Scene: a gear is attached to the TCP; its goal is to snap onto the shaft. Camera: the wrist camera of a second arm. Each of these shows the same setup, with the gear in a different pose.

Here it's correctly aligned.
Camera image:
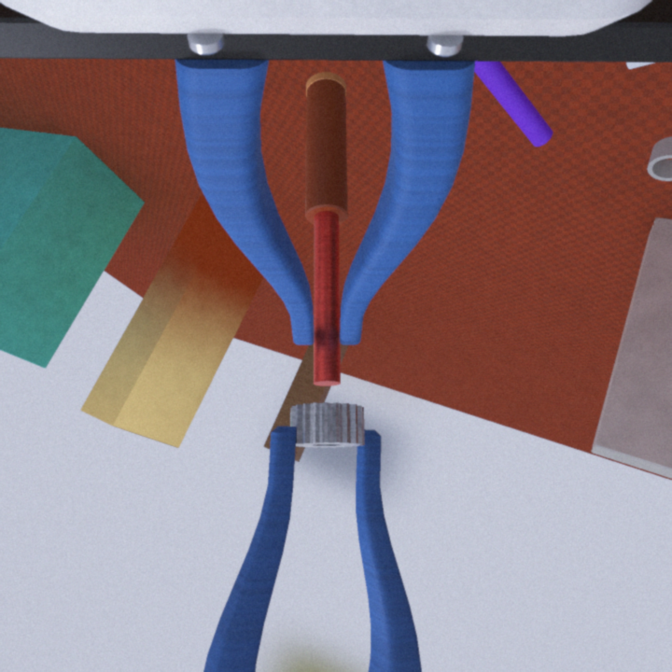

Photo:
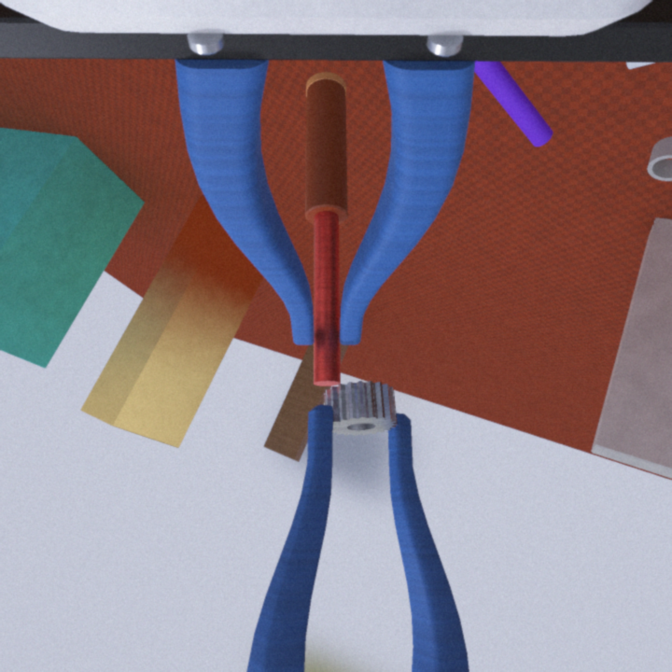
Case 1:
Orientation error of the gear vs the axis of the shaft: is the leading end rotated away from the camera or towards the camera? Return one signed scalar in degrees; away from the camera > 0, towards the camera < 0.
9
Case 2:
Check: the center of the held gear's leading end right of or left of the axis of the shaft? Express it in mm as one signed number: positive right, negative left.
11
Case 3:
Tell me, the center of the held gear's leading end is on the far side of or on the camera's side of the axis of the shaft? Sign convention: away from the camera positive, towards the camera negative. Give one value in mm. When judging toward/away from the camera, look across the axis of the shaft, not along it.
7
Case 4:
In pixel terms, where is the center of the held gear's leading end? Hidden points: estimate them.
(358, 392)
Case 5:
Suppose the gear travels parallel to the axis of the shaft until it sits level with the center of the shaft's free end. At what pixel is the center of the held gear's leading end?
(358, 386)
